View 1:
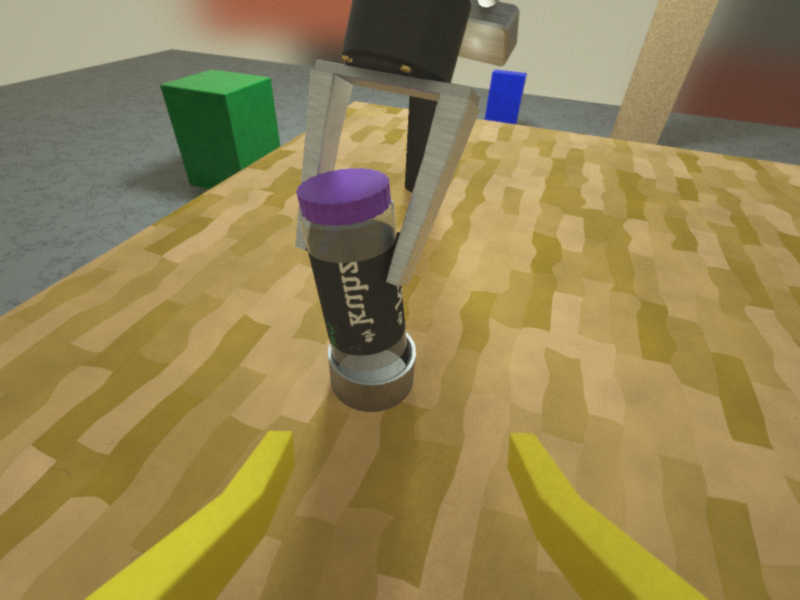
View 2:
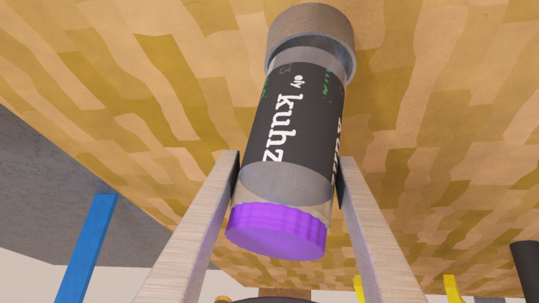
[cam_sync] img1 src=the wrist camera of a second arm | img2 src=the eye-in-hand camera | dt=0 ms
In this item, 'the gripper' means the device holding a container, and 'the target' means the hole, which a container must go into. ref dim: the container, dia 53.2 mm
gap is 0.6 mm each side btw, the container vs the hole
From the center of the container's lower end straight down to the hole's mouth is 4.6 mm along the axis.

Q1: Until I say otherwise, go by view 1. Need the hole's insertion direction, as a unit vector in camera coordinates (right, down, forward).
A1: [-0.04, 0.77, 0.64]

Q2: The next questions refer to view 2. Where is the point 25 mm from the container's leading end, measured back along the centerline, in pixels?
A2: (301, 103)

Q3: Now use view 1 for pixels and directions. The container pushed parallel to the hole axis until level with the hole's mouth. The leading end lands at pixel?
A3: (369, 350)

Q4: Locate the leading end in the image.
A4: (369, 345)

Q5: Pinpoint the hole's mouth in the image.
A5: (372, 350)

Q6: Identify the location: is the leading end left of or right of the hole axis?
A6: left

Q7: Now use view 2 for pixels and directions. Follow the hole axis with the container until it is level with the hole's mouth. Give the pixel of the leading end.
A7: (307, 70)

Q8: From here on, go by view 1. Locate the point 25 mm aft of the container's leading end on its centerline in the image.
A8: (365, 318)

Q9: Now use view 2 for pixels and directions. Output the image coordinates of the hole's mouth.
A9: (309, 70)

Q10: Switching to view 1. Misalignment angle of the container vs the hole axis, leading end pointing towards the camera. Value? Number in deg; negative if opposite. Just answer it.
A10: 4

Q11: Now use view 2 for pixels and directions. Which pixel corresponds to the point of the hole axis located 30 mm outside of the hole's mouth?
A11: (309, 103)

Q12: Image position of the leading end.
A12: (307, 75)
